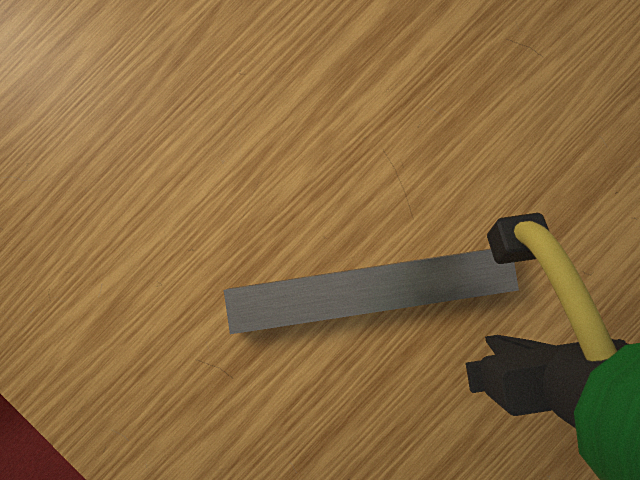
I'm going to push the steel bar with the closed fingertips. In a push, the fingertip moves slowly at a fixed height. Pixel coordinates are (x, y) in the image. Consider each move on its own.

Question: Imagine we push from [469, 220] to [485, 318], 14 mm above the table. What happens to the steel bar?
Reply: It slides, and turns clockwise by about 20° (seen from above).

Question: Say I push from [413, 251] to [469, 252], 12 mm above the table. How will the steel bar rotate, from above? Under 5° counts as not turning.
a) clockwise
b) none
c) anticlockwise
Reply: b

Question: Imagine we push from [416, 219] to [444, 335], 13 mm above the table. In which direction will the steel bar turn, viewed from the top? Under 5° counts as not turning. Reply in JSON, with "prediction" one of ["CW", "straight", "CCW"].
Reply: {"prediction": "CW"}

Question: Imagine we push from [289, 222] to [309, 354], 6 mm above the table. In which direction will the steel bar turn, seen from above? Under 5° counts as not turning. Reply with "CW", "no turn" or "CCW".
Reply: CCW
